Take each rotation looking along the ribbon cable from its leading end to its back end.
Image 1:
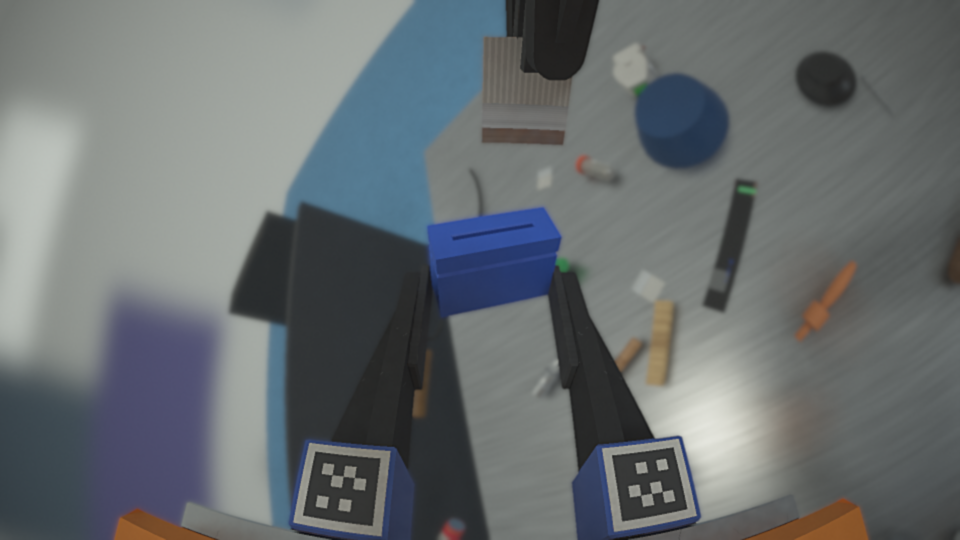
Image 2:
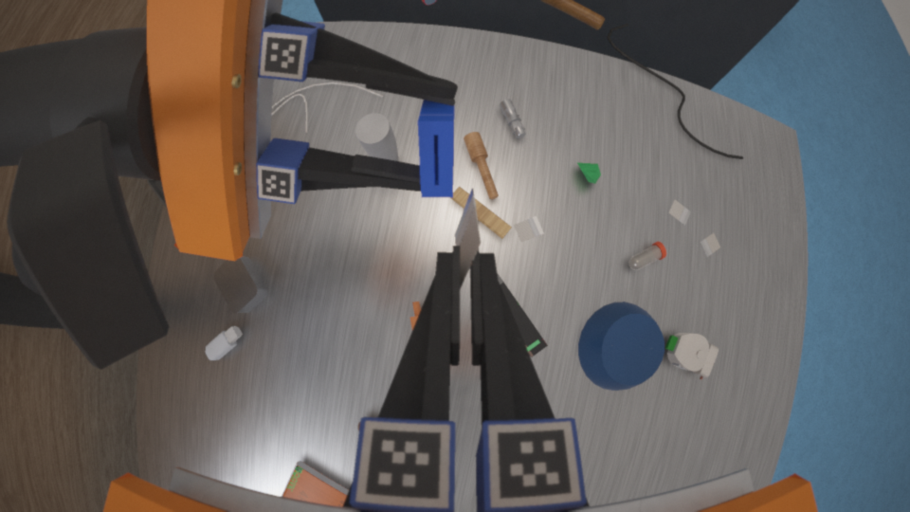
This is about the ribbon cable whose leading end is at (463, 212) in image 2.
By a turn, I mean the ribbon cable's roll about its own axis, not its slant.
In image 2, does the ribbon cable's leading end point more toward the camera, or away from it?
Away
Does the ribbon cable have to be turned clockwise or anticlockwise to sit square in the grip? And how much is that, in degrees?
15° clockwise
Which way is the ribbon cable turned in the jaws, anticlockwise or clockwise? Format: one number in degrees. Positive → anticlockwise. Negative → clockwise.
+15
